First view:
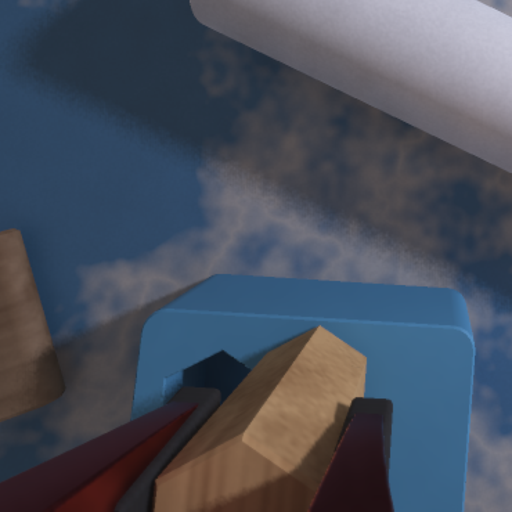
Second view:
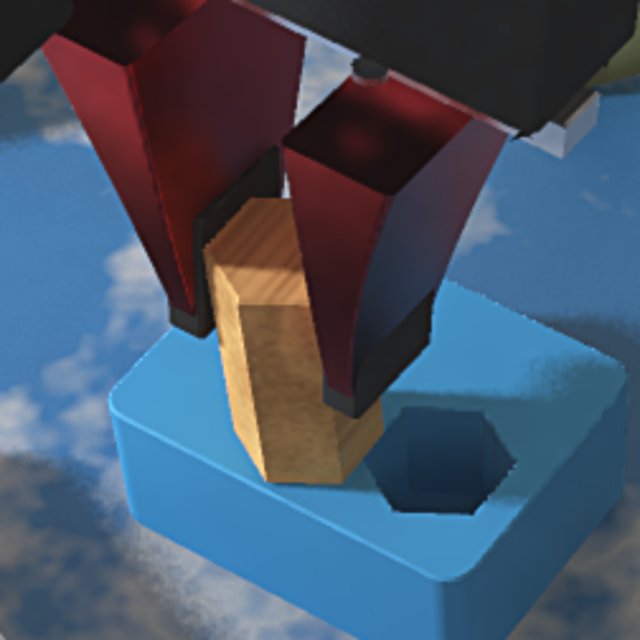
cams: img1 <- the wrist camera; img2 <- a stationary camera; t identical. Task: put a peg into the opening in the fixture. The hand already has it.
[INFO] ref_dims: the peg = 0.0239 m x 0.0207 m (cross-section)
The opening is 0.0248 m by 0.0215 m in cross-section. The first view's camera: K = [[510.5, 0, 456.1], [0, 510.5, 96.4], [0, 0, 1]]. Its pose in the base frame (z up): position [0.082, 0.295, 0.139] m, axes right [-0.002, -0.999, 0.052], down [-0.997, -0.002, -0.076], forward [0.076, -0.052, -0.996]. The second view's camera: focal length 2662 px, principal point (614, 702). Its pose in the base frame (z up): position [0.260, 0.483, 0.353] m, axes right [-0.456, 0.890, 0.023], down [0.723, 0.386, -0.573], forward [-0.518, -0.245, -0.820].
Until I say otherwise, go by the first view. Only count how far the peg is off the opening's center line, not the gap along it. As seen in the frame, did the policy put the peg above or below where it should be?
Above
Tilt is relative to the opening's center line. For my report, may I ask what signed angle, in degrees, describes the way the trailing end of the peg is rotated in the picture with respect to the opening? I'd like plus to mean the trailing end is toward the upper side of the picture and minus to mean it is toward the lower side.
+3°
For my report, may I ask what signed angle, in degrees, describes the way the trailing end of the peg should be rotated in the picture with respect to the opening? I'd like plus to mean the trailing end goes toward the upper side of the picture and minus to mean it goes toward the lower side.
-3°
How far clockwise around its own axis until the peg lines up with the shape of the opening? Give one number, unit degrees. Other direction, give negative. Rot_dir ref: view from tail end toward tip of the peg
1
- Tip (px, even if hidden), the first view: (315, 384)
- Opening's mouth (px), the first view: (214, 413)
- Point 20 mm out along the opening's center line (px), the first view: (165, 477)
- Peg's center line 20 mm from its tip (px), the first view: (287, 435)
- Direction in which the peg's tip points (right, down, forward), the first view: [-0.04, 0.12, 0.99]
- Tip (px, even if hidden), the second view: (309, 433)
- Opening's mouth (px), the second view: (438, 459)
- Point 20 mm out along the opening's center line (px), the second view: (434, 375)
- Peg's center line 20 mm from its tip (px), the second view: (298, 353)
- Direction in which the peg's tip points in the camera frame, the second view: [-0.01, 0.53, 0.85]
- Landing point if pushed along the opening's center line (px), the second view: (309, 436)
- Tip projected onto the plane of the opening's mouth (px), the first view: (315, 382)
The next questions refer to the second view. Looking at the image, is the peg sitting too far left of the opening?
Yes
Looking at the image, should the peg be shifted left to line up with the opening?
No
